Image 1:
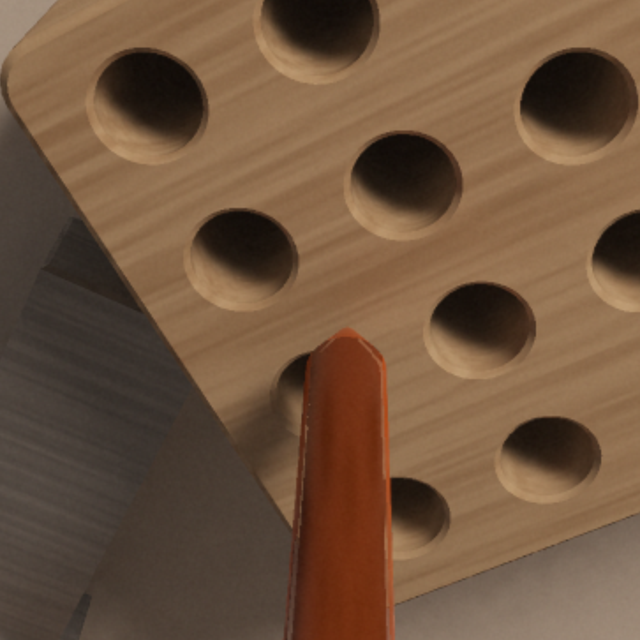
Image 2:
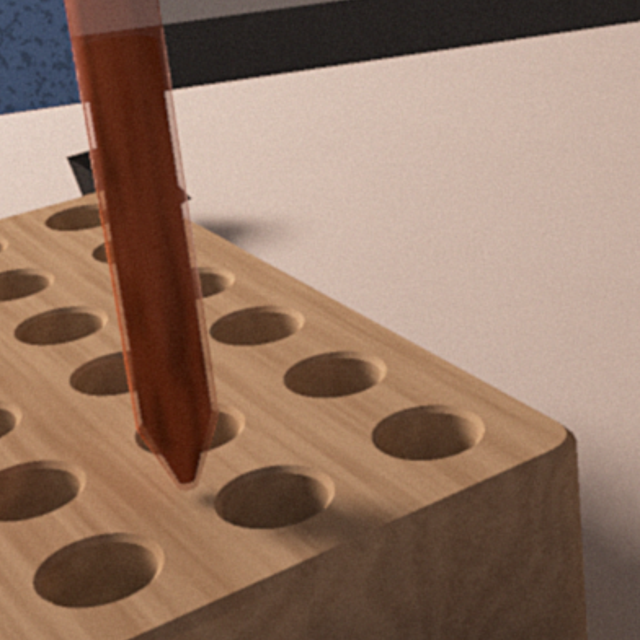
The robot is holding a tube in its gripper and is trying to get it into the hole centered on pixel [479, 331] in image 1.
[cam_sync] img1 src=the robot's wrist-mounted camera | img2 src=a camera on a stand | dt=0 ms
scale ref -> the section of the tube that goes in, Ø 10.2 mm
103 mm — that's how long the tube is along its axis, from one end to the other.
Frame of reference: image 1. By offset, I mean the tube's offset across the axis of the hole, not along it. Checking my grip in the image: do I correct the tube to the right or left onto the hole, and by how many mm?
Right, 17.6 mm
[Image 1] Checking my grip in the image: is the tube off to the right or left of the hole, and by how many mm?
Left, 17.6 mm
